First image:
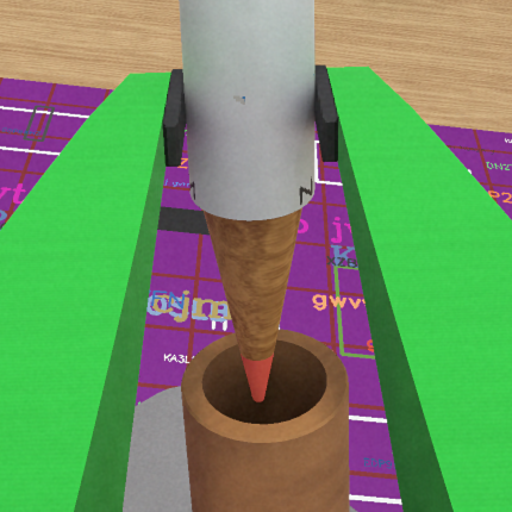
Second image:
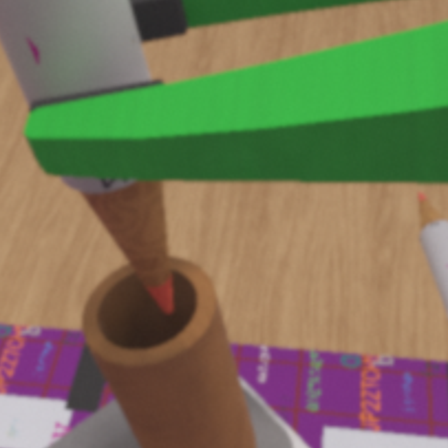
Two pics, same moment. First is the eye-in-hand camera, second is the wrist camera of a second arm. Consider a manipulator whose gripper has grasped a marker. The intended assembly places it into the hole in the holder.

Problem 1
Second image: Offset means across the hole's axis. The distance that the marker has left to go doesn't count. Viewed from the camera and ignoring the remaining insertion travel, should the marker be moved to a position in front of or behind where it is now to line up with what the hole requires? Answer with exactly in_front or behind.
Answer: behind
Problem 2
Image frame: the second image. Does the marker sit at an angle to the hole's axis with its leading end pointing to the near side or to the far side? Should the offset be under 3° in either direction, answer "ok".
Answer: ok
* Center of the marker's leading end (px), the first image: [258, 398]
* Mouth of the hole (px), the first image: [264, 379]
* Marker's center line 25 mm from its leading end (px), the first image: [254, 266]
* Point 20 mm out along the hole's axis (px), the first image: [259, 277]
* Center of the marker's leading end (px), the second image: [168, 309]
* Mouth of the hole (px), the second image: [146, 307]
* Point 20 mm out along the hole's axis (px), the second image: [118, 236]
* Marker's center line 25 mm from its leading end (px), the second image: [134, 214]
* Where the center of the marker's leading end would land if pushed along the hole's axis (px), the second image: [168, 310]
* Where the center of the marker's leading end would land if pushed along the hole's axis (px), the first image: [258, 398]
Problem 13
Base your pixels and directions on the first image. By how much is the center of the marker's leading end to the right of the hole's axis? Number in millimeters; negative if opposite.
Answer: -1.1
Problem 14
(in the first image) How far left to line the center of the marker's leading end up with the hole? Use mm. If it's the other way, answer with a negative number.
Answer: -1.1
